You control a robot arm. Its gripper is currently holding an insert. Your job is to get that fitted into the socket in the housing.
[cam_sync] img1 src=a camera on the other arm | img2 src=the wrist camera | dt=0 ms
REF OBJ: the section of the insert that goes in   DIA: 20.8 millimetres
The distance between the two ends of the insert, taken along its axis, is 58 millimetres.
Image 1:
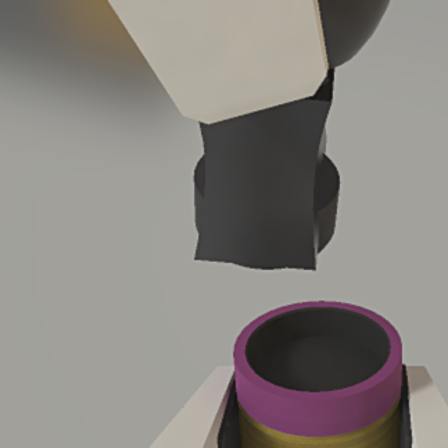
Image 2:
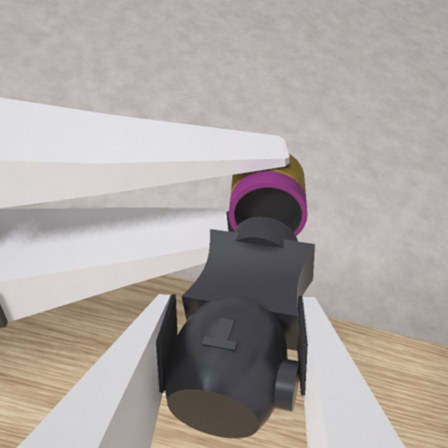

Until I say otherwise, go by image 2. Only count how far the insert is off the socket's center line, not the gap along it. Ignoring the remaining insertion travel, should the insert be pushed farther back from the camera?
Yes.
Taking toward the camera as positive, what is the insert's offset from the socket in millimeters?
7.3 mm
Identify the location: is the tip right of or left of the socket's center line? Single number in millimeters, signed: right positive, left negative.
-0.3
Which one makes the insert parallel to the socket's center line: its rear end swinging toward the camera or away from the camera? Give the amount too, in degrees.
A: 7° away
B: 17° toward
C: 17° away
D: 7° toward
D
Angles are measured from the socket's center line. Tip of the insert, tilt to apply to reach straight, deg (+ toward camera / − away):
-7°
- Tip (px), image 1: [265, 224]
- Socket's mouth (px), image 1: [318, 346]
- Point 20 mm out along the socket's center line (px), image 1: [314, 237]
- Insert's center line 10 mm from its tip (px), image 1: [268, 170]
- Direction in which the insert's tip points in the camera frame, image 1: [-0.11, 0.75, 0.65]
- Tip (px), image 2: [266, 240]
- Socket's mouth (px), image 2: [268, 215]
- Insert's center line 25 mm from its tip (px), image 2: [246, 304]
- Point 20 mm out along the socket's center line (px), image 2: [267, 253]
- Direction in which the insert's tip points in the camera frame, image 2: [0.22, -0.68, 0.70]
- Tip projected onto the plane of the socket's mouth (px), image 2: [267, 198]
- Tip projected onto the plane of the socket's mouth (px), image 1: [273, 346]
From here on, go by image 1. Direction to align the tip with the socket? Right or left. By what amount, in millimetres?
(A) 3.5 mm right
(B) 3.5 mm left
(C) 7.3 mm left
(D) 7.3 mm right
D
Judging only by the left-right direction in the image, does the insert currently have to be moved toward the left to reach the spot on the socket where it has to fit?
No
